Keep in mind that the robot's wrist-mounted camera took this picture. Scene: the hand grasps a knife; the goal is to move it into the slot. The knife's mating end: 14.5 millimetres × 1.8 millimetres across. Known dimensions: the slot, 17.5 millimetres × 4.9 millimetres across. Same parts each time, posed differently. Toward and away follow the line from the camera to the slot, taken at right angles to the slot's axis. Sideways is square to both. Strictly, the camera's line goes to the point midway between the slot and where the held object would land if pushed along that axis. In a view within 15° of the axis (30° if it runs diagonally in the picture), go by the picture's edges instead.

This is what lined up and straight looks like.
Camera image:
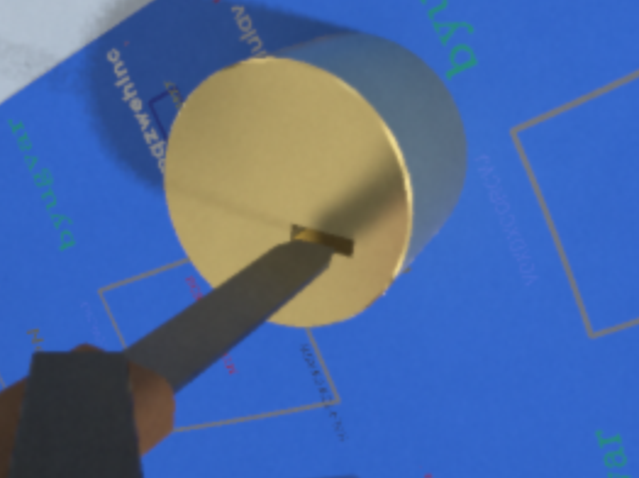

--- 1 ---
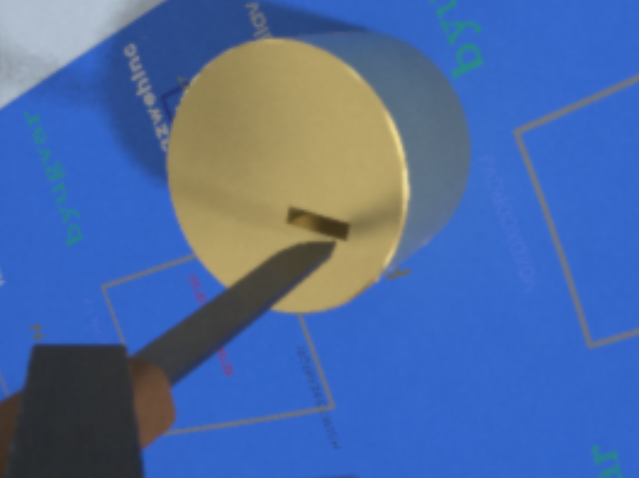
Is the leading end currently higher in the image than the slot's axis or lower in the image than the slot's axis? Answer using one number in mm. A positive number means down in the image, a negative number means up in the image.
4.4
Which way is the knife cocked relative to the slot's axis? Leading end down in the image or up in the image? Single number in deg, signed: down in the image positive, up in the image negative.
-5
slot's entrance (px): (317, 223)

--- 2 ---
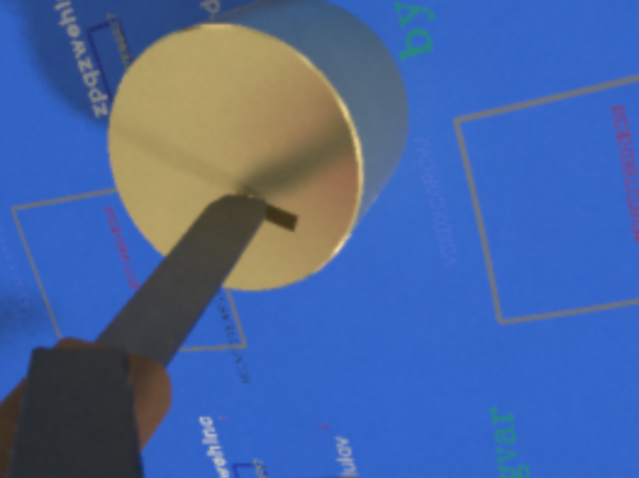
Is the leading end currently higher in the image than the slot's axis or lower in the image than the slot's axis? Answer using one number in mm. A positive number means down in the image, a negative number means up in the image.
-5.7
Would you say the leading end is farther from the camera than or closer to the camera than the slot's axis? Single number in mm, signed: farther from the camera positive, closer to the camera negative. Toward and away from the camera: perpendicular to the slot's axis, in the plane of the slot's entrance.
0.2
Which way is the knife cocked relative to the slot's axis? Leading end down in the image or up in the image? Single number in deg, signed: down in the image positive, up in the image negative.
-7
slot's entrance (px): (265, 211)

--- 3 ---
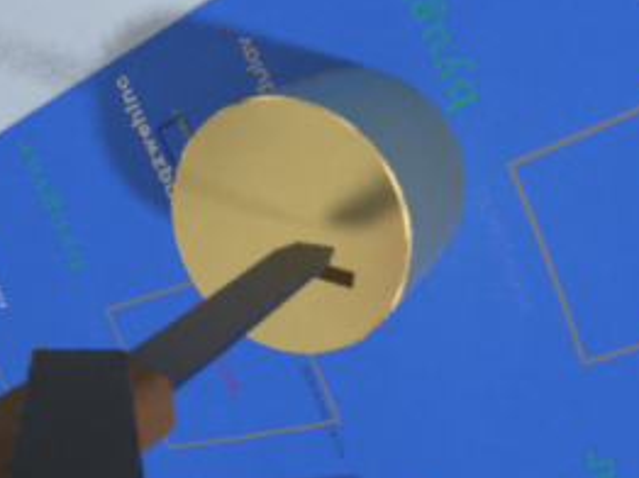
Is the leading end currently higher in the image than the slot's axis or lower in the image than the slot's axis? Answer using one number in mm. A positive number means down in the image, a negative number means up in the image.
-6.4
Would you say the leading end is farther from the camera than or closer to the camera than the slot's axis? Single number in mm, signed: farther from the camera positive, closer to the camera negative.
-8.2
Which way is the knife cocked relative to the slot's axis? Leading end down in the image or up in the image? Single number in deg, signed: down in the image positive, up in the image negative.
-1
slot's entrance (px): (323, 272)

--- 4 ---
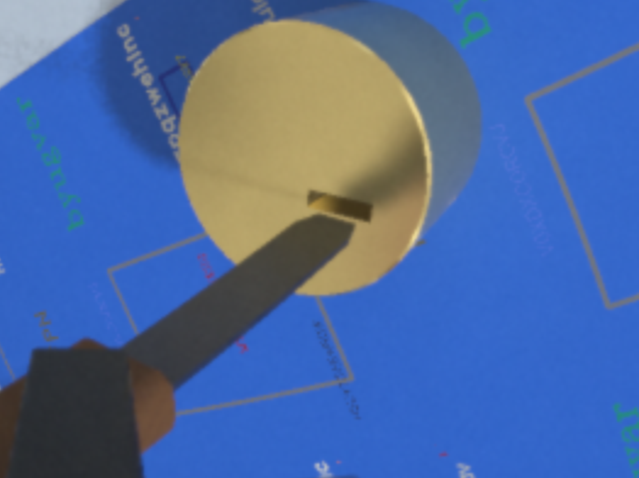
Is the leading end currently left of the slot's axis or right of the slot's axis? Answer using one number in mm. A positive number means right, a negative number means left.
2.3
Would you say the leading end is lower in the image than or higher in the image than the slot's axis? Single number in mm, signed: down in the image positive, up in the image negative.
1.1
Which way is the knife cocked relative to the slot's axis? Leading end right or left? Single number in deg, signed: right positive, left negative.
3
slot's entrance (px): (339, 205)
